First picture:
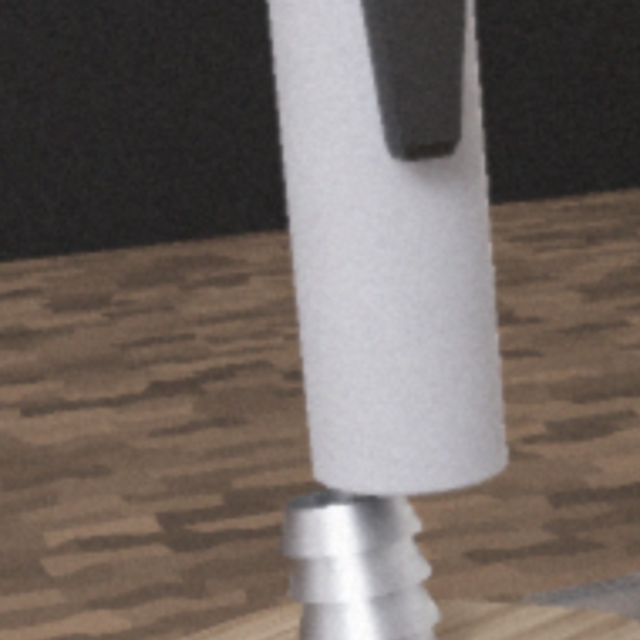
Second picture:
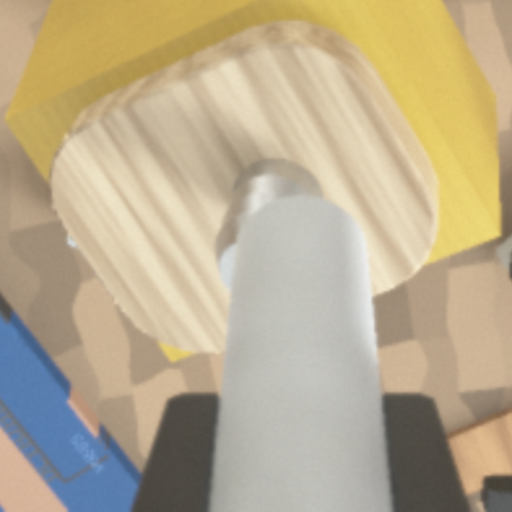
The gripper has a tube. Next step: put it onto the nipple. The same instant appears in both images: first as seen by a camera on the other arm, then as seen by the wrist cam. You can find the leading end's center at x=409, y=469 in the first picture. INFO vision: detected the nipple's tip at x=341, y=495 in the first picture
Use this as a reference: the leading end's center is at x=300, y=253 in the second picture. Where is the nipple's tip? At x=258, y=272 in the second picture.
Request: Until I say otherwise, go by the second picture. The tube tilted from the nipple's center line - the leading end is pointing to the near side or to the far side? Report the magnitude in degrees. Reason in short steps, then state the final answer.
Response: Leading end at x=300, y=253
30 mm back along its center line: x=300, y=447
If it were straight, that would be at x=252, y=466
The difference has a component of 27.9 px to the near side
At about 8.88 px/mm, that's 27.9 / 8.88 = 3.1 mm
Its rear end leans asin(3.1 / 30) = 6° that way, so its leading end points to the far side
Answer: 6° to the far side
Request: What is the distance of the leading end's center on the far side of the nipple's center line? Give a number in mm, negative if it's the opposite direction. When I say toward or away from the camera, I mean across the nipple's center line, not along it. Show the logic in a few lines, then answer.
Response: The second picture: leading end at x=300, y=253, nipple at x=258, y=272
The first picture: leading end at x=409, y=469, nipple at x=341, y=495
Let g be the gap along the axis, d the offset away from the second picture's camera, and s the offset to the right in the second picture
s ≈ 4.1 mm
In the second picture it looks -3.2 mm out along the axis: 0.63 g + 0.78 d - 0.02 s = -3.2
In the first picture it looks 1.0 mm out along the axis: 0.98 g - 0.17 s = 1.0
Solving: g = 1.7 mm, d = -5.4 mm
Answer: -5.4
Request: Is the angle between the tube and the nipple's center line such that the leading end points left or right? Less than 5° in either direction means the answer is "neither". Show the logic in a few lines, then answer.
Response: Leading end at x=300, y=253
30 mm back along its center line: x=300, y=447
If it were straight, that would be at x=252, y=466
The difference has a component of 41.7 px right
At about 11.59 px/mm, that's 41.7 / 11.59 = 3.6 mm
Its rear end leans asin(3.6 / 30) = 7° that way, so its leading end points left
Answer: Left
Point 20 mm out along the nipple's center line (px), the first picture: x=290, y=252
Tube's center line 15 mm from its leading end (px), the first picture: x=392, y=279
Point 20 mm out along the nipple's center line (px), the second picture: x=222, y=401
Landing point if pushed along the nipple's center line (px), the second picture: x=303, y=243
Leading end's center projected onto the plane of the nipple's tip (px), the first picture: x=413, y=491
